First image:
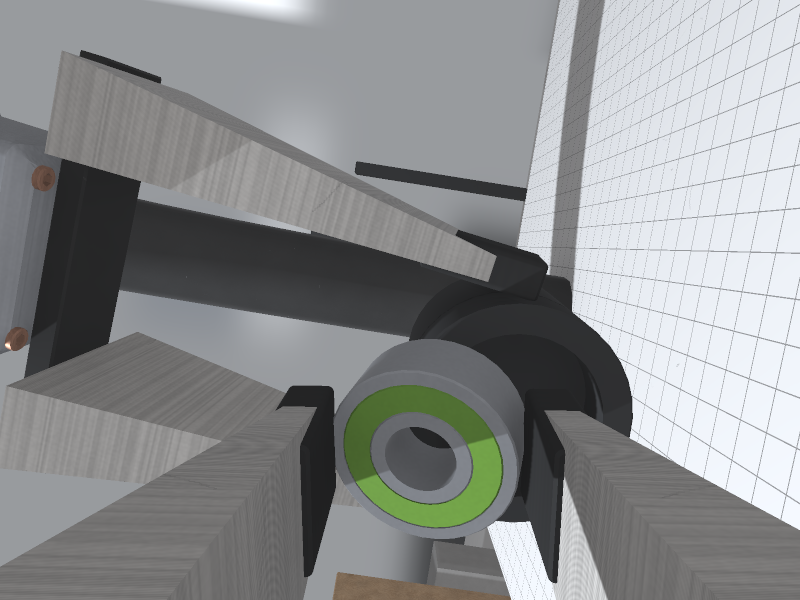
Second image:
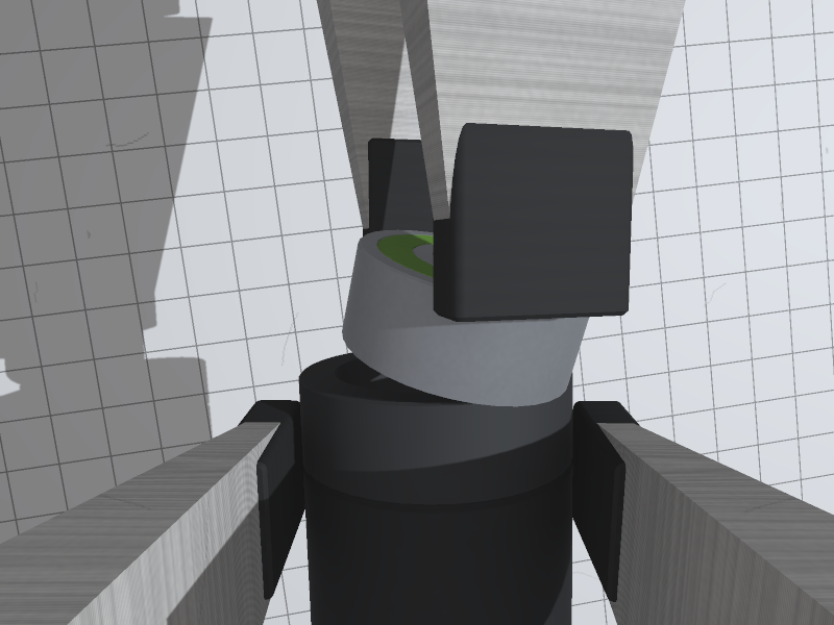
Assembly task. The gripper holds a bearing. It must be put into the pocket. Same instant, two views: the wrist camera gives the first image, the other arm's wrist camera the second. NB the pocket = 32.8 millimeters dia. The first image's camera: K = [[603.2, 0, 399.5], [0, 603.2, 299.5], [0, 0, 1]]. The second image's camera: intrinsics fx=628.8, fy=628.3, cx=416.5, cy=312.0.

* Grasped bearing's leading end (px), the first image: (438, 419)
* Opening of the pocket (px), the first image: (516, 417)
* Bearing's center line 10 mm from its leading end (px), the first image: (424, 450)
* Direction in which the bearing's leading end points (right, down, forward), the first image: [0.29, -0.33, 0.90]
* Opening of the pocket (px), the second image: (434, 367)
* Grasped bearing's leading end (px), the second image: (455, 349)
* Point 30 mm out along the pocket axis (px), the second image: (430, 182)
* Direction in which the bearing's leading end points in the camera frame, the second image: [-0.20, 0.93, 0.31]
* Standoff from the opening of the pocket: 5.6 mm
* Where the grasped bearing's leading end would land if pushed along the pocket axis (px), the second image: (456, 389)
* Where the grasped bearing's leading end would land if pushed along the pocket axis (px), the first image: (437, 408)
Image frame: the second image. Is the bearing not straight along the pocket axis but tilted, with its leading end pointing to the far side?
Yes
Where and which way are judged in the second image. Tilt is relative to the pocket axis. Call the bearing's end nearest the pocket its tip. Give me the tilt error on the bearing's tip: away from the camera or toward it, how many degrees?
Away from the camera, 11°
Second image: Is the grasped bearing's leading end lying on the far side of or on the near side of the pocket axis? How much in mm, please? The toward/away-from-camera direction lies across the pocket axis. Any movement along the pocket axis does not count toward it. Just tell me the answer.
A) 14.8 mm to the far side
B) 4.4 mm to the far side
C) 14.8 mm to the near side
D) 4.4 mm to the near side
C
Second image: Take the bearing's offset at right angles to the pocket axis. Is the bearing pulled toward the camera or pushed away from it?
pulled
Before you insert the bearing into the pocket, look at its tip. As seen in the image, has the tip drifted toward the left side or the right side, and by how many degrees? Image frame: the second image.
The left side, 14 degrees
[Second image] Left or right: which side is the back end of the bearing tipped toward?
Right
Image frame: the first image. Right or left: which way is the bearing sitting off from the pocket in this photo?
left
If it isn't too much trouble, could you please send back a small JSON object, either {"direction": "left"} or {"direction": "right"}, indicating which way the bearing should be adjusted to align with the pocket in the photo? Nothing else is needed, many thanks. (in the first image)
{"direction": "right"}
